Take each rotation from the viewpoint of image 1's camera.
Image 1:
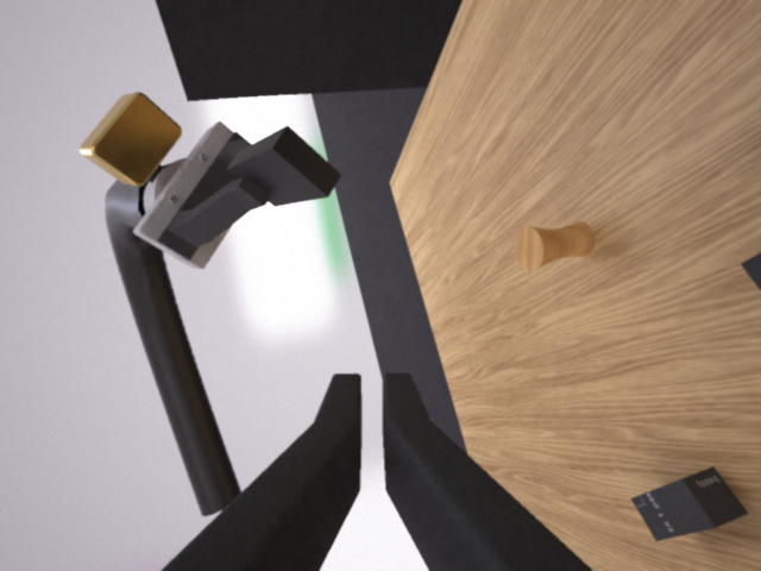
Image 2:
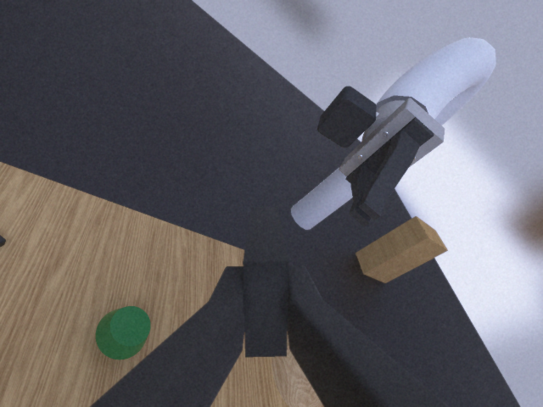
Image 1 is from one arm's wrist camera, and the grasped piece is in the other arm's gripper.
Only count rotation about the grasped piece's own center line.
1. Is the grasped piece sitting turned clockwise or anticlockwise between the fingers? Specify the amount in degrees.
0°
